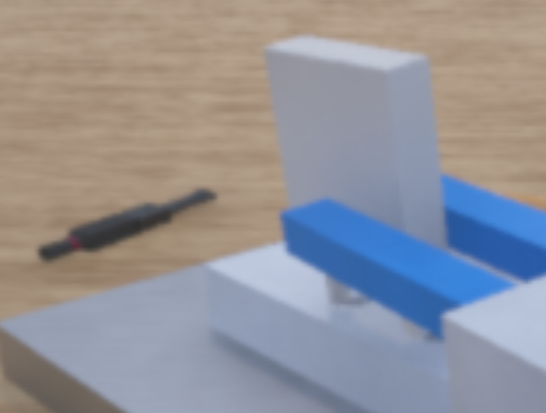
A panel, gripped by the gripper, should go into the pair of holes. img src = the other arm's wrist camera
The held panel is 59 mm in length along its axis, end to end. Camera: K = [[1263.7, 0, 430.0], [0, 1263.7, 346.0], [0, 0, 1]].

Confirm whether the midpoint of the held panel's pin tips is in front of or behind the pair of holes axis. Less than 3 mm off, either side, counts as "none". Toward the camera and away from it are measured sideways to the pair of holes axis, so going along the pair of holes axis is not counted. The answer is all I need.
in front

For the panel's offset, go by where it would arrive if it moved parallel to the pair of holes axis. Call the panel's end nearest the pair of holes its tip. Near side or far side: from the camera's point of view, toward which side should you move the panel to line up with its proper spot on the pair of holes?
Far side

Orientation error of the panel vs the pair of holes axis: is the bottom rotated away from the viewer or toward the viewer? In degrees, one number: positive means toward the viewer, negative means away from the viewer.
-1

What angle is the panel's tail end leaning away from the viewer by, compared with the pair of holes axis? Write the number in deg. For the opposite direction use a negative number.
-1

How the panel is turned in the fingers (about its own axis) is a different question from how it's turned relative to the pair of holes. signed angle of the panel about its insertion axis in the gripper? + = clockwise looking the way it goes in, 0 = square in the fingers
-7°

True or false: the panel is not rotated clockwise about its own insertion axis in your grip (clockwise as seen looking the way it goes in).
True

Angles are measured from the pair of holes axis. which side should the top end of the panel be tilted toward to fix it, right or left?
right

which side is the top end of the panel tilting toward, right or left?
left

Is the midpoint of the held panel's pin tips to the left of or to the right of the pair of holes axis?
left

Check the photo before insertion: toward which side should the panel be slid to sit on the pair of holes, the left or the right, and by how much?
The right, 3.9 mm

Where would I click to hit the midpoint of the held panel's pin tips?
[377, 316]

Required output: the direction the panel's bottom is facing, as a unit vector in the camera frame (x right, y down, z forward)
[0.10, 0.89, 0.44]

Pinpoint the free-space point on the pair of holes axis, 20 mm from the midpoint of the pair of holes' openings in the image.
[393, 234]

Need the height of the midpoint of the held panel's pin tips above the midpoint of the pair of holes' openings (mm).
2.7

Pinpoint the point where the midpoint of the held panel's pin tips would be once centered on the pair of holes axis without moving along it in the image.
[394, 307]

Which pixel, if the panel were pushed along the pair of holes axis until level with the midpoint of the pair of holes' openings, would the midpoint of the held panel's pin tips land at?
[378, 327]
